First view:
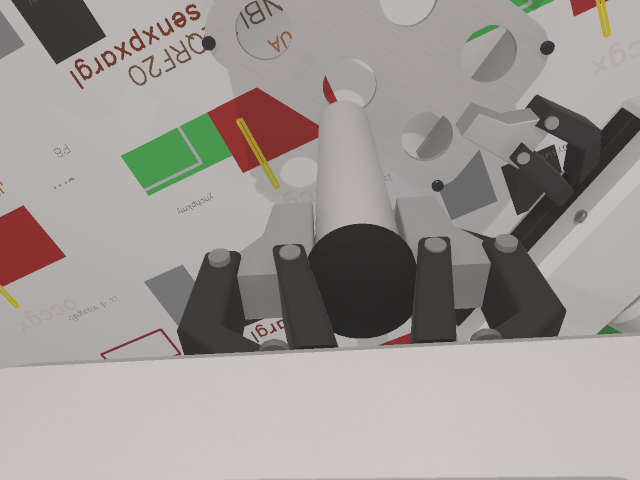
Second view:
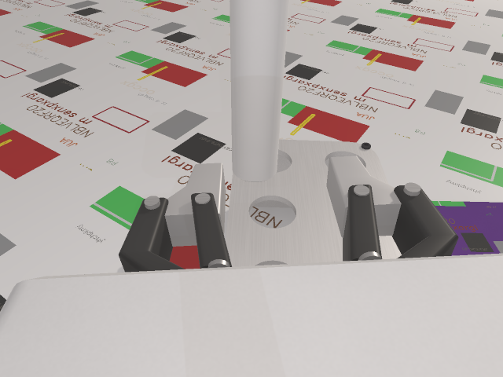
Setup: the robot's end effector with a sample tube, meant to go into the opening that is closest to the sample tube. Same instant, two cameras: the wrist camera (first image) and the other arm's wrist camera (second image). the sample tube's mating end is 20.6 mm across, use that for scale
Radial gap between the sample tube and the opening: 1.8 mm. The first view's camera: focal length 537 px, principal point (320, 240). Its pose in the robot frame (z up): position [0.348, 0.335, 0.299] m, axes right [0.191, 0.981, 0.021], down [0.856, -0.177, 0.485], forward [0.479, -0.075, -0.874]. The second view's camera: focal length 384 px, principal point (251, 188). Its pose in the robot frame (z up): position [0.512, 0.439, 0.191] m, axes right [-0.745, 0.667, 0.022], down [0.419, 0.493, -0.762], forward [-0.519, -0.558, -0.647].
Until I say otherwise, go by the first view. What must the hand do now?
Shift the sample tube 4.1 mm right and 9.2 mm up in the image. Then slide it straight in.
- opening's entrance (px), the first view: (349, 86)
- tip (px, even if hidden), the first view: (343, 124)
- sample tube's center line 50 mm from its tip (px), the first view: (348, 167)
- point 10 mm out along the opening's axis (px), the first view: (351, 92)
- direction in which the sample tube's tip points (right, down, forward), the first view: [0.01, -0.47, 0.88]
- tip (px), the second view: (254, 170)
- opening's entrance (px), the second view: (272, 211)
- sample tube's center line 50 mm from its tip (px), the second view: (257, 63)
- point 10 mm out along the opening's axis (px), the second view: (273, 196)
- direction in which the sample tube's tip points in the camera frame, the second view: [-0.02, 0.78, 0.62]
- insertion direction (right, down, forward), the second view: [-0.02, 0.76, 0.65]
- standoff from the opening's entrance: 27.2 mm
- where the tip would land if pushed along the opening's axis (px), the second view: (253, 212)
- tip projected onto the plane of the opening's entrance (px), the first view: (340, 107)

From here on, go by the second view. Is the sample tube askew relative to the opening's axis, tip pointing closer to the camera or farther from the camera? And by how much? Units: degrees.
closer, 2 degrees

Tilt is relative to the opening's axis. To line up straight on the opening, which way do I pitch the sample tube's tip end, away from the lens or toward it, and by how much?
Away from the lens, 2°

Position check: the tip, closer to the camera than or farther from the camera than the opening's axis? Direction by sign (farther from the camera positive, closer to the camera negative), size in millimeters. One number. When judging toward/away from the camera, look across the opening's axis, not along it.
-1.9

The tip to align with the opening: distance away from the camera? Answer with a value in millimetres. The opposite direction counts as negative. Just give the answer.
1.9
